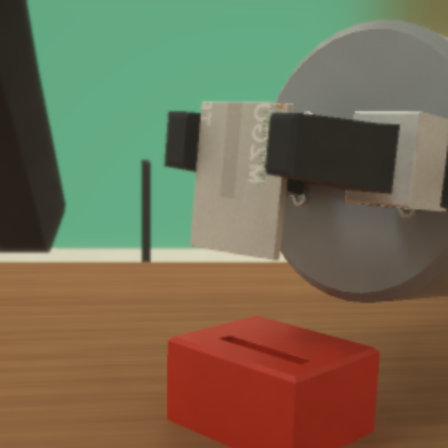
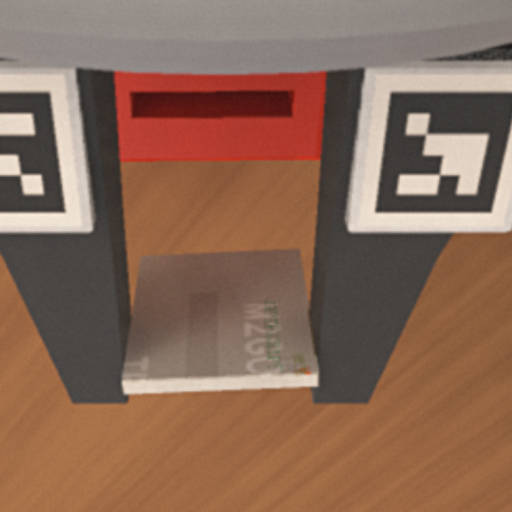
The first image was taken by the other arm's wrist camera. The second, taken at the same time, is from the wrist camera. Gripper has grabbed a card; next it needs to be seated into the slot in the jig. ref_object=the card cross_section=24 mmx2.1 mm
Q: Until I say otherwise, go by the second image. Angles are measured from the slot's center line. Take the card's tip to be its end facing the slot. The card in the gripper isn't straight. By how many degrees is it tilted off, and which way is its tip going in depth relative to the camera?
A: 6°, tip away from the camera
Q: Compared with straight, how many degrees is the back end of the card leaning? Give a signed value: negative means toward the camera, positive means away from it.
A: -6°
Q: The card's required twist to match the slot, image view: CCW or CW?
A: CW
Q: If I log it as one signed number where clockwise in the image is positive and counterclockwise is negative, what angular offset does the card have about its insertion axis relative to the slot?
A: -3°
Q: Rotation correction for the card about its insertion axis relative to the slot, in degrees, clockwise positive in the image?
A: +3
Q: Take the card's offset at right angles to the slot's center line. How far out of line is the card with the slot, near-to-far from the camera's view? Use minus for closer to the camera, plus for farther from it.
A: +12.2 mm
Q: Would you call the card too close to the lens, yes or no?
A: No
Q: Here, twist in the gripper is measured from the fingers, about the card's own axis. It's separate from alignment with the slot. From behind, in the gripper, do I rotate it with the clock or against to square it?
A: with
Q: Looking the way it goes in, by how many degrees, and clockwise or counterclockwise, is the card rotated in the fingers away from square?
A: It's rotated 3° counterclockwise away from square.
